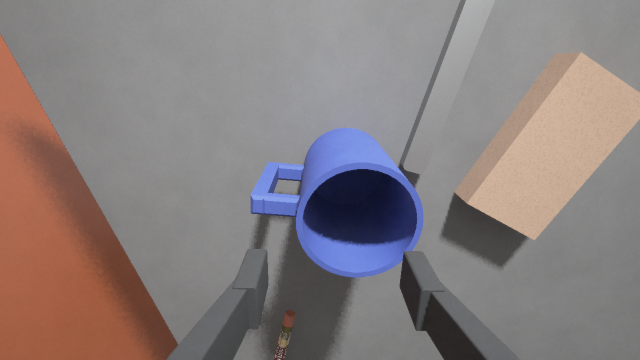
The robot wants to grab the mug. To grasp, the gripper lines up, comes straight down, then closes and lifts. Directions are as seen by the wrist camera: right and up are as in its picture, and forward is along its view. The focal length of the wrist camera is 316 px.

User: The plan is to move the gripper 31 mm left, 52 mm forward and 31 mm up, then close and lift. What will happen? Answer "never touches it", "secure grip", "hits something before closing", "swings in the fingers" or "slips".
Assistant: secure grip
